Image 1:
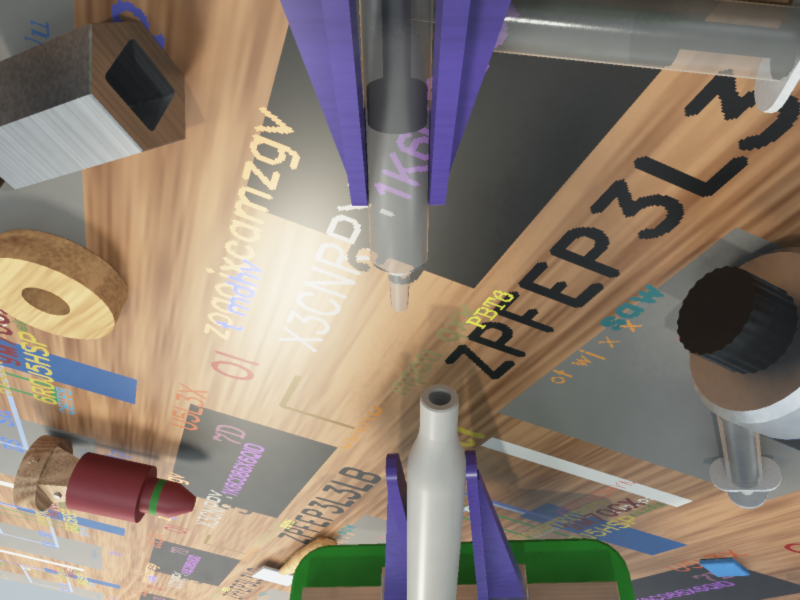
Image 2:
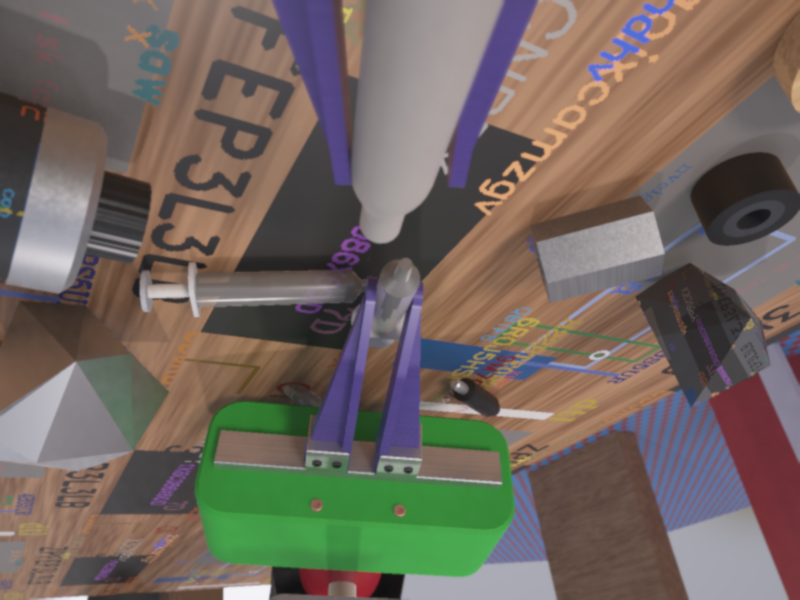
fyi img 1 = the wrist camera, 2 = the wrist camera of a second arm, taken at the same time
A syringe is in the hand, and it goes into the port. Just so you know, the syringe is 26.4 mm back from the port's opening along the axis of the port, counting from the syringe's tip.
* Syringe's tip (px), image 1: (399, 306)
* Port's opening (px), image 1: (439, 396)
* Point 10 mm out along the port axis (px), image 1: (441, 365)
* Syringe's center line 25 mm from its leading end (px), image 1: (398, 199)
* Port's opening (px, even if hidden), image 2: (380, 224)
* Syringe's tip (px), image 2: (405, 264)
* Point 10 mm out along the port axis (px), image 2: (376, 240)
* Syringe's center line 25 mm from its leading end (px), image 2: (395, 290)
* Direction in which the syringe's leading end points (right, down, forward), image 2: [0.12, -0.26, -0.96]
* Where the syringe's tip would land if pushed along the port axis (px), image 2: (420, 226)
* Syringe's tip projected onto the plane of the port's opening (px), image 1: (400, 395)
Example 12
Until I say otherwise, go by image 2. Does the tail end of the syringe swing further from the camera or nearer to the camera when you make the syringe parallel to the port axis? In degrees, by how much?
0.0°
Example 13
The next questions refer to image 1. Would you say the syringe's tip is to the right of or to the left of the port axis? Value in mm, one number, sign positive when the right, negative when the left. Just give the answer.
-9.1
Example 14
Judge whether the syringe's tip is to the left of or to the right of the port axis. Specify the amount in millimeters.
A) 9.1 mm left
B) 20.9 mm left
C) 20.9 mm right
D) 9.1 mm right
A
